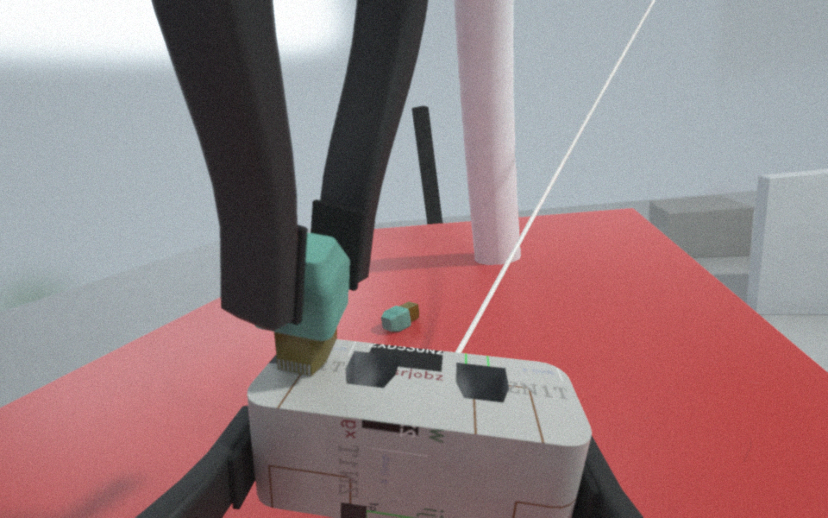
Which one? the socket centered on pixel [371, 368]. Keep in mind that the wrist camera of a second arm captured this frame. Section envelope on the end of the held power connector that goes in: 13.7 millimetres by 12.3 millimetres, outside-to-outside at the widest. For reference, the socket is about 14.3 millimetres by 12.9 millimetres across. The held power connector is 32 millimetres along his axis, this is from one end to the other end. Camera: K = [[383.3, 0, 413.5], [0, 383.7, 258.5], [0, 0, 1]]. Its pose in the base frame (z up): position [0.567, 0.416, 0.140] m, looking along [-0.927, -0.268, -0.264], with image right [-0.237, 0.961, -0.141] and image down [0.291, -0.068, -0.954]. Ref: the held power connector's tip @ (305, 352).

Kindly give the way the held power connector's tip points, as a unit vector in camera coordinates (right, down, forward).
[-0.12, 0.84, 0.53]
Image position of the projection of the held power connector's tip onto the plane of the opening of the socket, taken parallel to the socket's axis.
(305, 360)
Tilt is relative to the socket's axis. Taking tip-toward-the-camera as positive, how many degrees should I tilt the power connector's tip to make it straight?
14.7 degrees
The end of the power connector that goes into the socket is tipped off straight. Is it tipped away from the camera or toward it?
away
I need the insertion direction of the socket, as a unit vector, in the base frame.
[0.00, -0.20, -0.98]
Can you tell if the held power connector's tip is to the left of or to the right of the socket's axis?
Left
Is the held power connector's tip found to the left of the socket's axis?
Yes
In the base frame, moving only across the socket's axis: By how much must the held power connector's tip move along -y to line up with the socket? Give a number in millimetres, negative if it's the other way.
-17.1
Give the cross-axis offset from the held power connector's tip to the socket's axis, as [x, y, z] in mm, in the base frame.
[-1.8, 17.1, -3.5]
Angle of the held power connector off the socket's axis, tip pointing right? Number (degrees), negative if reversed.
-1.0
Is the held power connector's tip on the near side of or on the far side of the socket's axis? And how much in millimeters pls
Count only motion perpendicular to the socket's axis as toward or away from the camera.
Far side, 5.6 mm
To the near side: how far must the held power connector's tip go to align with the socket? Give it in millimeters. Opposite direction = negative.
5.6
